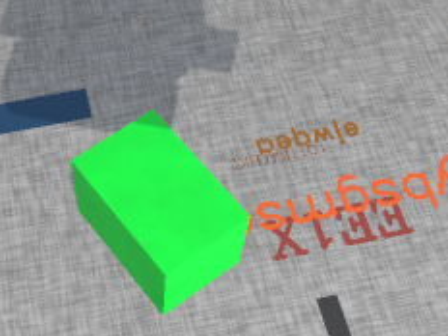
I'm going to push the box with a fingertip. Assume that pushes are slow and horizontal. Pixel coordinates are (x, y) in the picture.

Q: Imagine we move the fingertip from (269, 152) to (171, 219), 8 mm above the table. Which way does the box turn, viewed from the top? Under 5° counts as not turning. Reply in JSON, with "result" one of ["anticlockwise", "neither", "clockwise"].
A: {"result": "neither"}

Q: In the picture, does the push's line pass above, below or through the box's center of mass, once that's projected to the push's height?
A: Through it

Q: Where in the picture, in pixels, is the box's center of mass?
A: (158, 212)
